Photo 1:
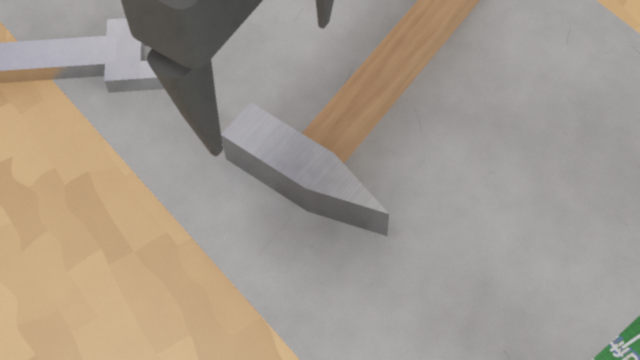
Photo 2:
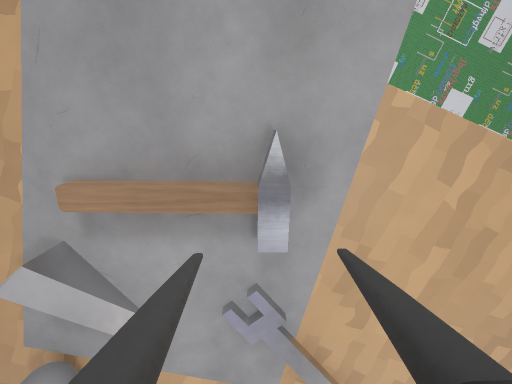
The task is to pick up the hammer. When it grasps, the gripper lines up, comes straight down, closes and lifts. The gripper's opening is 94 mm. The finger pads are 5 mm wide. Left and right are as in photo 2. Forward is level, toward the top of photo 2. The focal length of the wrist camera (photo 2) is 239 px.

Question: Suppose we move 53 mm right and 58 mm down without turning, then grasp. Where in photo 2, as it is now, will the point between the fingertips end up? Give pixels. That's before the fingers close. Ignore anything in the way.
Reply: [322, 222]

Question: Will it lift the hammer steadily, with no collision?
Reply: No.

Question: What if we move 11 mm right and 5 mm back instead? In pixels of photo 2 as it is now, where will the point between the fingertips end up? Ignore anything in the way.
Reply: [285, 259]

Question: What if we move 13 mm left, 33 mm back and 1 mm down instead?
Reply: [251, 292]

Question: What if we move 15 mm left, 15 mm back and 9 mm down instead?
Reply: [248, 265]
